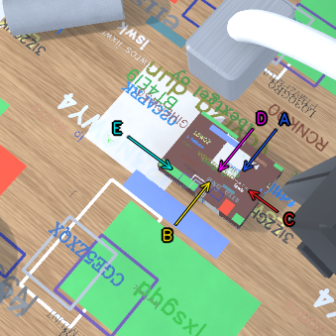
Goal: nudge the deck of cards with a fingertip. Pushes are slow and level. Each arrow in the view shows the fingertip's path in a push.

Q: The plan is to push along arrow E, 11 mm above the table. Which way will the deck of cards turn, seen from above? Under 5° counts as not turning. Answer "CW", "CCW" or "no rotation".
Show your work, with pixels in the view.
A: The push goes from (128, 136) to (170, 168).
In the view, it goes mostly right.
The center of mass is at (220, 169).
The push's line passes below the center of mass.
Pushing right, below the center of mass, turns it counterclockwise.
Answer: CCW
